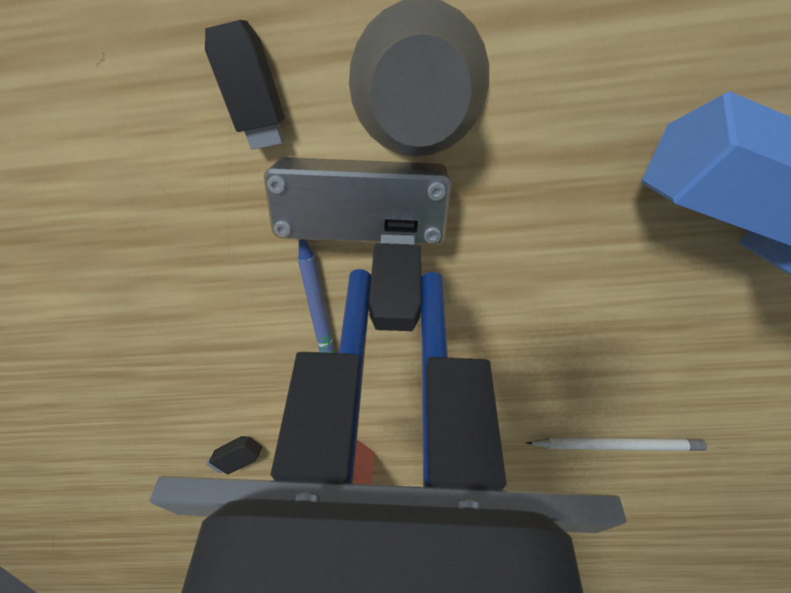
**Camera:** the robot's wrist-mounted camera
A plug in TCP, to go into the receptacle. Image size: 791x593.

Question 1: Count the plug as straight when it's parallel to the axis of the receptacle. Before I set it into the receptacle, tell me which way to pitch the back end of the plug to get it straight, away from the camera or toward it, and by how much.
Toward the camera by 19°

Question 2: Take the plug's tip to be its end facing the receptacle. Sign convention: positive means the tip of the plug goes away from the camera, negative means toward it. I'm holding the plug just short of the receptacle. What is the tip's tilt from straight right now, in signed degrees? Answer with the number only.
-19

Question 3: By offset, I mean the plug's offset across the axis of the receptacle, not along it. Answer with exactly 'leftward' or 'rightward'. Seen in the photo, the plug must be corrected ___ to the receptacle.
rightward

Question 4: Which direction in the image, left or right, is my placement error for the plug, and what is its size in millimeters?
Left, 1.1 mm

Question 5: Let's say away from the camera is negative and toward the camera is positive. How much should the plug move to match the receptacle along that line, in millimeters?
+3.6 mm
